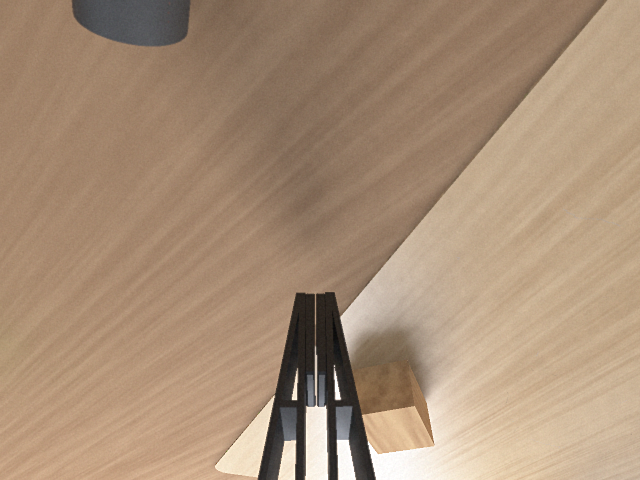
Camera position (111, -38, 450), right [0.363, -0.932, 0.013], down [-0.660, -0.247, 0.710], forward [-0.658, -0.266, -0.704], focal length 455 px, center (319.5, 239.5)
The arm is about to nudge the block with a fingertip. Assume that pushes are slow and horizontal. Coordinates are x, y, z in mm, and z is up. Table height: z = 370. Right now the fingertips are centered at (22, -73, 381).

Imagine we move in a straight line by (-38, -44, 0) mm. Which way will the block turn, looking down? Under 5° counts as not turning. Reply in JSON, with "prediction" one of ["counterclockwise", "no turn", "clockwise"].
{"prediction": "clockwise"}
